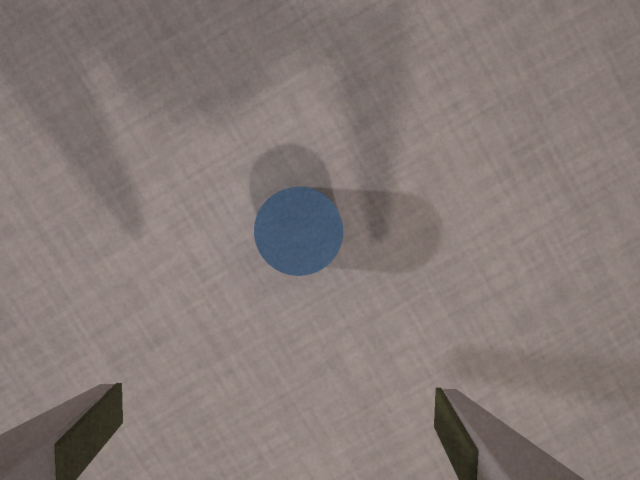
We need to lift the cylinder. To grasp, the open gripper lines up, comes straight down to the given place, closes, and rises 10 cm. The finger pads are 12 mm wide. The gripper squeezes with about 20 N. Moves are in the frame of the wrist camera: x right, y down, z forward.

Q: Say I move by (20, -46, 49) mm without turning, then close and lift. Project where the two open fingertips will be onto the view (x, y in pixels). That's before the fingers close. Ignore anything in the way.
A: (228, 235) and (458, 239)

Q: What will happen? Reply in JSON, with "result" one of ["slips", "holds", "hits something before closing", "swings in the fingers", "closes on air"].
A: {"result": "holds"}

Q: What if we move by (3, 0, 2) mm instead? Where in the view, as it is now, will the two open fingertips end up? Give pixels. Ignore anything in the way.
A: (137, 400) and (444, 404)

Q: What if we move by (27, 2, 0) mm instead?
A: (223, 410) and (534, 414)

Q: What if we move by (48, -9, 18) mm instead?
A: (302, 355) and (578, 359)
